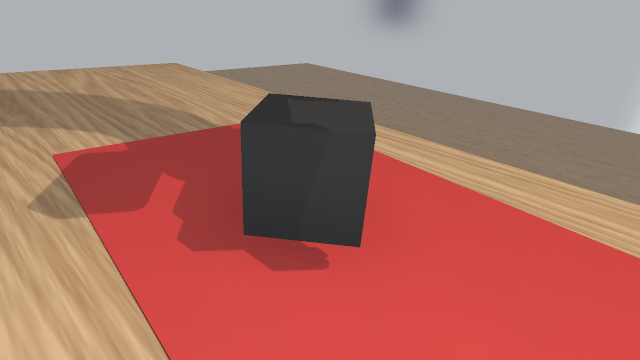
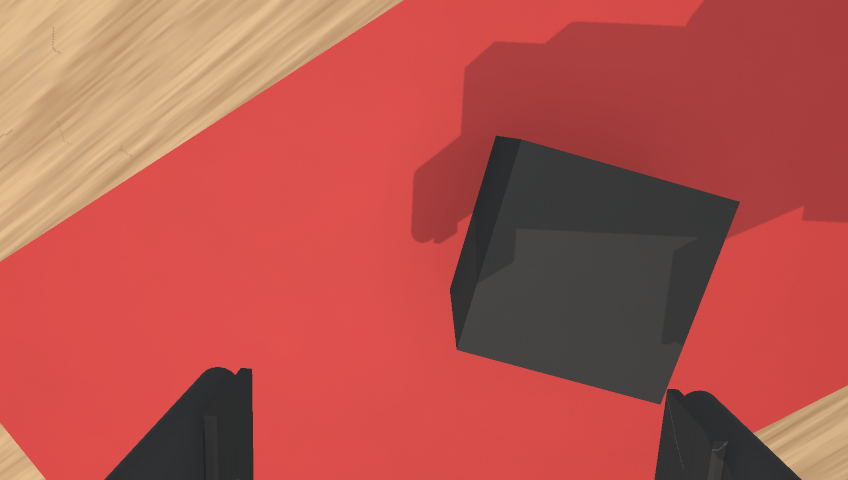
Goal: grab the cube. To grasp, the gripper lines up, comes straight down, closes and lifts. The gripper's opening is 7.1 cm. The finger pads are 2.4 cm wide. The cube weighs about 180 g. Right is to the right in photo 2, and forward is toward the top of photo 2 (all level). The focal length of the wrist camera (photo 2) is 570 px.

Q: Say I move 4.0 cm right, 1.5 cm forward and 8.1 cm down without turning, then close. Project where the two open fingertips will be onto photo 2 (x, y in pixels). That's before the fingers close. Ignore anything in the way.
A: (458, 250) and (687, 261)

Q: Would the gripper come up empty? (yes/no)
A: no
